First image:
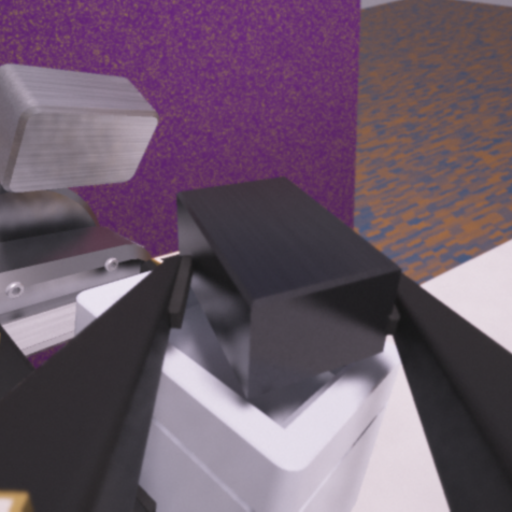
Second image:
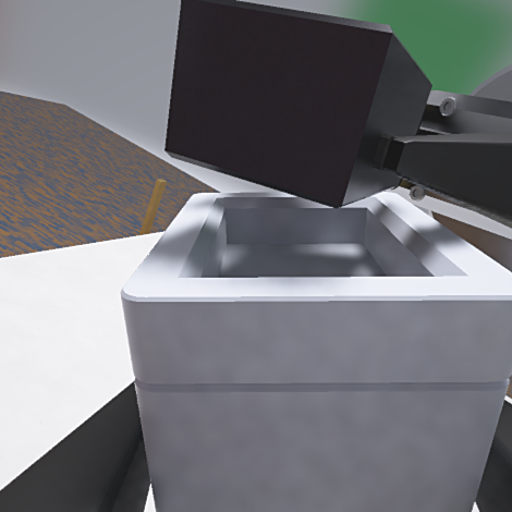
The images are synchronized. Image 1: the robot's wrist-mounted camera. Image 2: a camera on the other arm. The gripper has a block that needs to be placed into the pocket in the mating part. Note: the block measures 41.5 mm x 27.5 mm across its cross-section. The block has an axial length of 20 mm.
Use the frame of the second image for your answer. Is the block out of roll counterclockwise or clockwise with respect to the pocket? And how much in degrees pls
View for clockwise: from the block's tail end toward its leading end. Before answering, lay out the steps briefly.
Across its leading end, its midline runs from [237, 157] to [371, 196]
Matched to the pocket, that would run from [227, 159] to [371, 191]
So it's rolled about 26° clockwise
=> 26 deg clockwise
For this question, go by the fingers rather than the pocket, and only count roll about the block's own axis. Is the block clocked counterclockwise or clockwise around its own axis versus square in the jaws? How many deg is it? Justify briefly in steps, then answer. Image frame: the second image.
Across its leading end, its midline runs from [237, 157] to [371, 196]
Square in the fingers, that would run from [255, 158] to [356, 196]
So it's rolled about 24° counterclockwise
=> 24 deg counterclockwise
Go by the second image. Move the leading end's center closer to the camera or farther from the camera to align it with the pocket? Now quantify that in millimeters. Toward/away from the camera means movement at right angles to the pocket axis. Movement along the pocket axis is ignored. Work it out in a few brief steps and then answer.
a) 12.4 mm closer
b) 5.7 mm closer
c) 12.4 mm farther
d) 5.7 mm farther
The second image: leading end at [300, 175], pocket at [305, 225]
The first image: leading end at [268, 305], pocket at [240, 322]
Let g be the gap along the axis, d the offset away from the second image's camera, and s the offset to the right in the second image
s ≈ -1.1 mm
In the second image it looks 8.5 mm out along the axis: 0.97 g + 0.25 d = 8.5
In the first image it looks 5.1 mm across the axis (right is positive): 0.77 d - 0.64 s = 5.1
Solving: g = 7.3 mm, d = 5.7 mm
=> b
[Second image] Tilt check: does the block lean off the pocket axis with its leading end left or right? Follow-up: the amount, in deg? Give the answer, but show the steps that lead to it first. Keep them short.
Leading end at [300, 175]
20 mm back along its center line: [332, 45]
If it were straight, that would be at [304, 42]
The difference has a component of 28.0 px right
At about 6.46 px/mm, that's 28.0 / 6.46 = 4.3 mm
Its tail end leans asin(4.3 / 20) = 12° that way, so its leading end points left
=> 12 deg left
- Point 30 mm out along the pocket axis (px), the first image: [264, 196]
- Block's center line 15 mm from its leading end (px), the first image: [271, 245]
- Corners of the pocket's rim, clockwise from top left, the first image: [122, 299], [215, 267], [360, 346], [281, 416]
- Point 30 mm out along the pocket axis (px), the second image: [313, 14]
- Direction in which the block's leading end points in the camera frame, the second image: [-0.21, 0.88, 0.43]
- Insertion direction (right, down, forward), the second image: [0.01, 0.90, 0.44]
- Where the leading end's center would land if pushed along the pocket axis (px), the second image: [299, 217]
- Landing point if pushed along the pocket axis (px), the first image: [261, 334]
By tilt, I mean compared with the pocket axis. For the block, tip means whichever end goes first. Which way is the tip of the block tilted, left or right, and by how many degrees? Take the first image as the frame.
Right, 7 degrees
